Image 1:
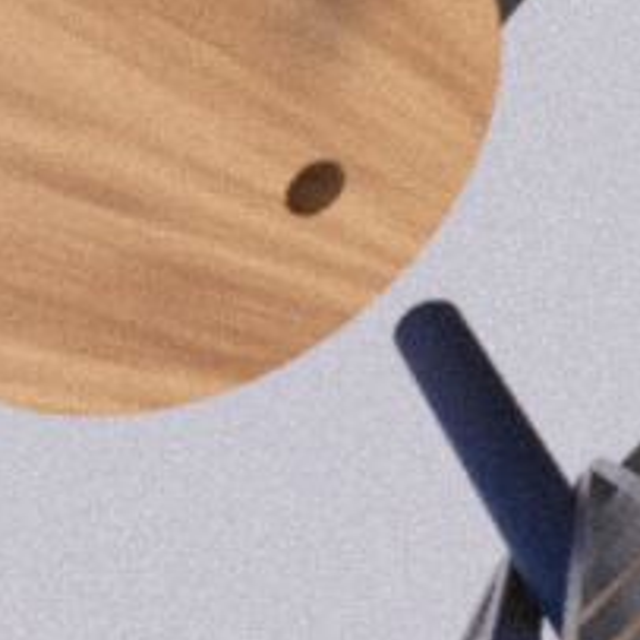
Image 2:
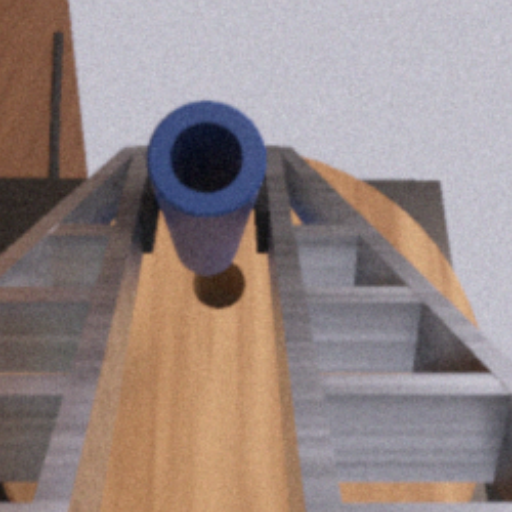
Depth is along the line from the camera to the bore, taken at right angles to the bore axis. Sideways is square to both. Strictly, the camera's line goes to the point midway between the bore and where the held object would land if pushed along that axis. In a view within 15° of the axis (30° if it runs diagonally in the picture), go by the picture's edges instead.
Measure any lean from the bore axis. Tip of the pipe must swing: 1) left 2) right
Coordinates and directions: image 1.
1
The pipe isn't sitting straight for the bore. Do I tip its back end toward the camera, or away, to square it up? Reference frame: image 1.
Away
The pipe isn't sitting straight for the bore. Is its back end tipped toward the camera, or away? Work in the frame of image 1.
Toward
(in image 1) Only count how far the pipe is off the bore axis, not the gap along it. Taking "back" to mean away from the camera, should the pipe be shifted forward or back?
back
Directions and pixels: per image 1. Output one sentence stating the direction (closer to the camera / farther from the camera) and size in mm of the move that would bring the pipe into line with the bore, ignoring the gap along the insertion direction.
Move it 8.6 mm farther from the camera.
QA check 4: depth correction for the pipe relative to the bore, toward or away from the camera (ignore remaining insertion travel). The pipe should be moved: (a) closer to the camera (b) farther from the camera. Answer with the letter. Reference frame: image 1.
b
